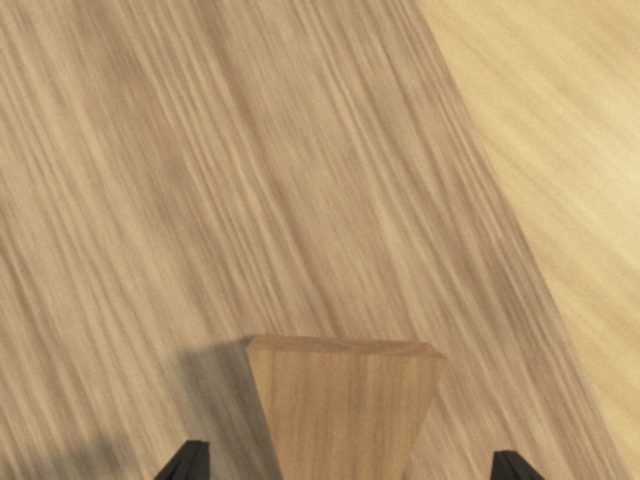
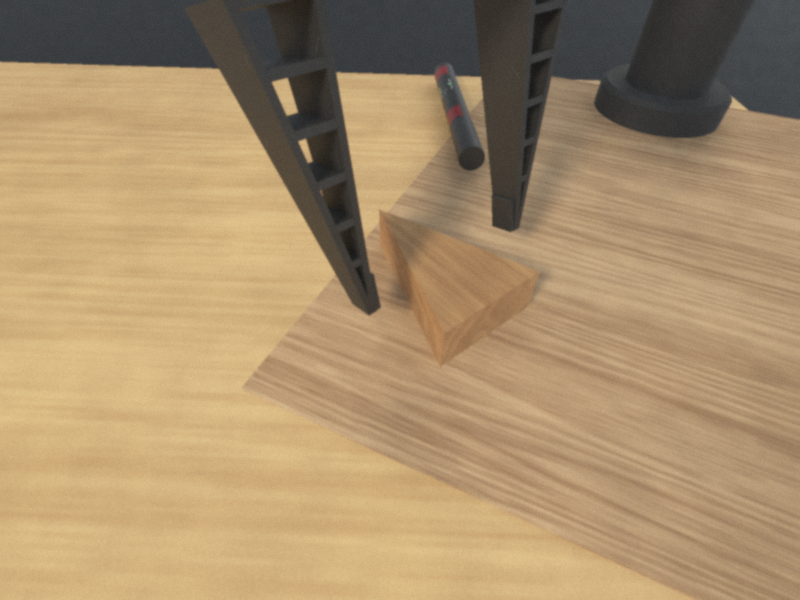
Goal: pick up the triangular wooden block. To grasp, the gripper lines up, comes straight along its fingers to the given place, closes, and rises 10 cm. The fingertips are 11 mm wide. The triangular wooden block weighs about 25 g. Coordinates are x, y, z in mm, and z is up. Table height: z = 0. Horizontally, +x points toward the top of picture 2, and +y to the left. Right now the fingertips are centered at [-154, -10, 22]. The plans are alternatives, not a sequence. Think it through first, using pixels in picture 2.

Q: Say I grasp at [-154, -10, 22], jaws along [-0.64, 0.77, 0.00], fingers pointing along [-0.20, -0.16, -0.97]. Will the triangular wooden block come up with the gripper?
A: Open fingertips: [373, 302] and [501, 229]
Their height above the table: 22 mm
Way in: clear.
The fingers overlap it by 1 mm from their tips.
They meet a corner or a slope.
That's too steep for friction to hold.
Answer: No

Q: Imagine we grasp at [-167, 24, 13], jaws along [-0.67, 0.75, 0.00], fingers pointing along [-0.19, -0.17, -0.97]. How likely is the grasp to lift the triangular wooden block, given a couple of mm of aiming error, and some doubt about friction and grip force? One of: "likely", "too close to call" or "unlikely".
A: Open fingertips: [282, 345] and [423, 260]
Their height above the table: 13 mm
Way in: a finger hits the triangular wooden block at [416, 237].
Answer: unlikely

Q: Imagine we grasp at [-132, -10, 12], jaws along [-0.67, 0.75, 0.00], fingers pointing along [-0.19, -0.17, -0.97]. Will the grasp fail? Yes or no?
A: Open fingertips: [377, 282] and [488, 217]
Their height above the table: 12 mm
Way in: clear.
The fingers overlap it by 11 mm from their tips.
Width at the pads: 23 mm
Once gripped, the pads press on it about 20° from head-on.
Weight: about 25 g
Center of mass: [448, 283]
The pads can hold that.
Answer: No

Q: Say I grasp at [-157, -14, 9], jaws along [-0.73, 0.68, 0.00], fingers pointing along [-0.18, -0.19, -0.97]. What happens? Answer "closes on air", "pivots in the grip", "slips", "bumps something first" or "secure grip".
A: Open fingertips: [392, 337] and [498, 250]
Their height above the table: 9 mm
Way in: clear.
The fingers overlap it by 14 mm from their tips.
Width at the pads: 40 mm
Once gripped, the pads press on it about 20° from head-on.
Weight: about 25 g
Center of mass: [448, 283]
The pads can hold that.
Answer: secure grip

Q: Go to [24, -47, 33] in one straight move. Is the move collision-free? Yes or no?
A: Path of the gripper's tip: [442, 263] to [480, 74]
Height above the table: 22 mm to 33 mm
Nothing is in the way.
Answer: Yes
